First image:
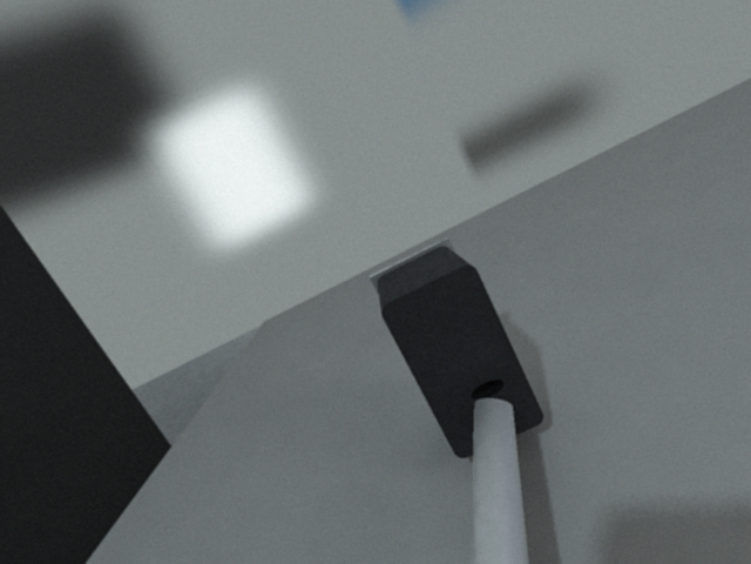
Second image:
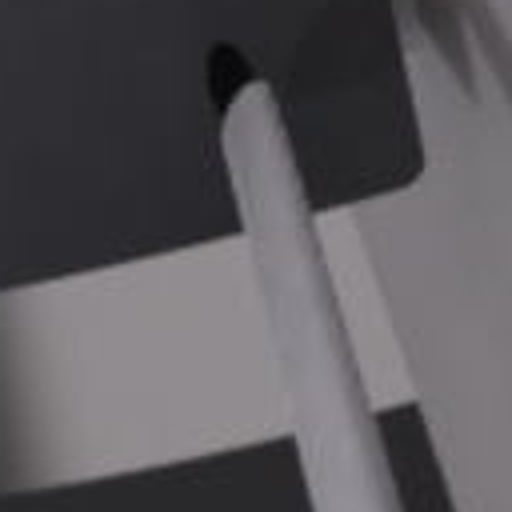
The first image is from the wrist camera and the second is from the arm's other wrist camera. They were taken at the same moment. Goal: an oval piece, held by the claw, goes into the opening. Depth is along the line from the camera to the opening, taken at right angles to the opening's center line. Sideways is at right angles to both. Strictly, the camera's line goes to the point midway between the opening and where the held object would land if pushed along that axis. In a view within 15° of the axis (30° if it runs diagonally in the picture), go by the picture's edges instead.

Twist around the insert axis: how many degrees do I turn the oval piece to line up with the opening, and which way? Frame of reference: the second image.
24.6°, counterclockwise

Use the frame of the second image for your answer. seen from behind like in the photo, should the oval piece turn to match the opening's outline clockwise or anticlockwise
anticlockwise

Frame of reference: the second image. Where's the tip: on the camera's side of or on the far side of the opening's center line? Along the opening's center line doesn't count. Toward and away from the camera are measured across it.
far side

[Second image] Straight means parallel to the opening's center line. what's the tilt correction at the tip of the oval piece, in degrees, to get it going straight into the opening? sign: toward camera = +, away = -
-17.4°

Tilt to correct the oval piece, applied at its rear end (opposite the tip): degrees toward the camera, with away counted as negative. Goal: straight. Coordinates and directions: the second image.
17.4°

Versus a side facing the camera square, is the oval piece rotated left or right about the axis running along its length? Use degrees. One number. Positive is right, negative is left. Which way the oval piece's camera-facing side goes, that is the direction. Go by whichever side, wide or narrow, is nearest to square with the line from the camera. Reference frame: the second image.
+24.9

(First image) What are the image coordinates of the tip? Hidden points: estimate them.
x=493, y=403

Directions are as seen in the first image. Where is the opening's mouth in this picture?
x=487, y=389

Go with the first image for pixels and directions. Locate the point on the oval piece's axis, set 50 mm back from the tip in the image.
x=498, y=538

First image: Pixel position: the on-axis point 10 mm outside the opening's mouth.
x=496, y=404

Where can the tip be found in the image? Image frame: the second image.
x=247, y=116

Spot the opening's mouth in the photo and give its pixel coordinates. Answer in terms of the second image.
x=232, y=86

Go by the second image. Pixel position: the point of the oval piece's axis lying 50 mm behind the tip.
x=345, y=471

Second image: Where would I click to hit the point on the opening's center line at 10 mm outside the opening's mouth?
x=240, y=120

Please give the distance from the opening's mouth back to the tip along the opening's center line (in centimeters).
0.79 cm

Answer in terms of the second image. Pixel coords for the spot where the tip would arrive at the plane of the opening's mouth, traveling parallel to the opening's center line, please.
x=240, y=90

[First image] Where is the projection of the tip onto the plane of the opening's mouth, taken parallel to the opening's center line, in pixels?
x=486, y=392
